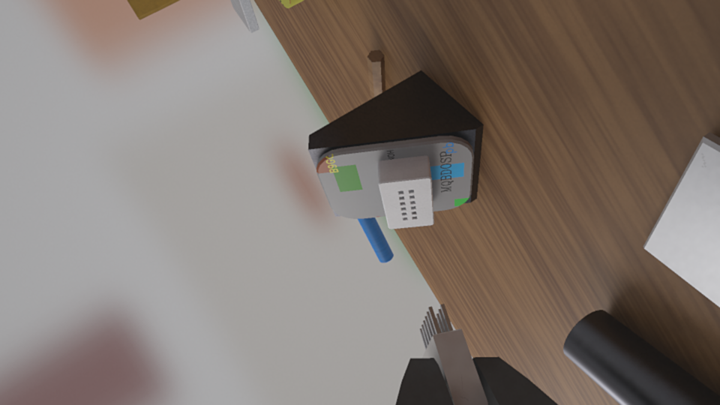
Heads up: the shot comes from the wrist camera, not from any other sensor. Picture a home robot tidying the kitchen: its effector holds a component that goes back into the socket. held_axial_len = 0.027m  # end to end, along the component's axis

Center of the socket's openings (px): (408, 205)
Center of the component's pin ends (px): (431, 317)
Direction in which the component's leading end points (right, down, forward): [-0.22, -0.81, 0.55]
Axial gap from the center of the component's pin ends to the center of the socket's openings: 41.9 mm
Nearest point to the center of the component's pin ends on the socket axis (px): (418, 323)
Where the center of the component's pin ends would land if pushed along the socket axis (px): (418, 197)

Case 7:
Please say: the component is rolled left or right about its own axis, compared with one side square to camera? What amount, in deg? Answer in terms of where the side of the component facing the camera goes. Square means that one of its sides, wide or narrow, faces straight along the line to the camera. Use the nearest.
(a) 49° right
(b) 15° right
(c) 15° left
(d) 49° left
b

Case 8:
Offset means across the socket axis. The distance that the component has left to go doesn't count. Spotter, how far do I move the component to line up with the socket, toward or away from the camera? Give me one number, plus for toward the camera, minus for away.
-5.0 mm

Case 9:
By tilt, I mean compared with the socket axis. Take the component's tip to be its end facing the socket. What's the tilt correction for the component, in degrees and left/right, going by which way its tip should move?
12° right

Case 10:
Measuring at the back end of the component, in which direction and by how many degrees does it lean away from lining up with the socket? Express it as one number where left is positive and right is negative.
-12°

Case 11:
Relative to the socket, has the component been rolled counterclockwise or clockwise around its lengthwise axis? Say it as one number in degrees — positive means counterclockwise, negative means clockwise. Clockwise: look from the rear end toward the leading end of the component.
-11

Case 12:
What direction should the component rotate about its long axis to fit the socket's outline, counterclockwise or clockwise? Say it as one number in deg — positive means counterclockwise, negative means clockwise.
+11
